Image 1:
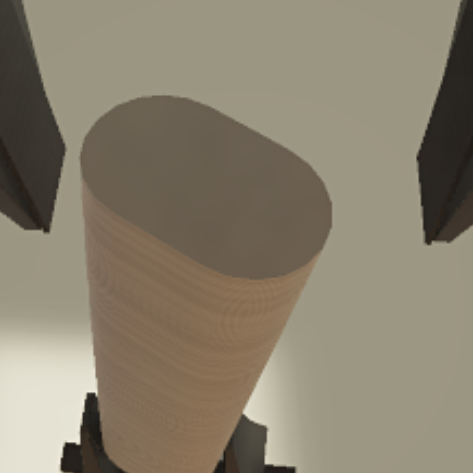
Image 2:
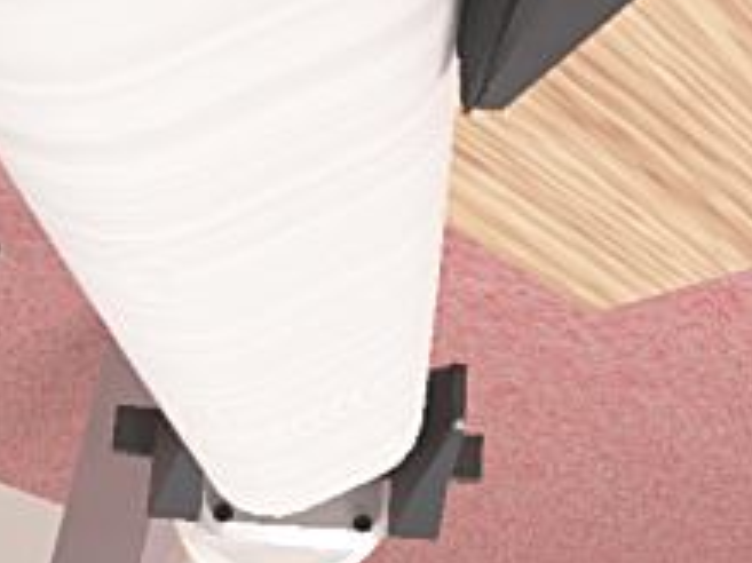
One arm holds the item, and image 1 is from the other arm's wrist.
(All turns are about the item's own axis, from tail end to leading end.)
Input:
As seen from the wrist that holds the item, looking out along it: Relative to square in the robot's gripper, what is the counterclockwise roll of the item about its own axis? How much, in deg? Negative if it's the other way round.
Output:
25
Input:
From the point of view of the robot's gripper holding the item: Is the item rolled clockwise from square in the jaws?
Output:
no
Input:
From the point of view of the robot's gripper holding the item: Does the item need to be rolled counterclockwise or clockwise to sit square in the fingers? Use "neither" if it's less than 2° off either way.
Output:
clockwise
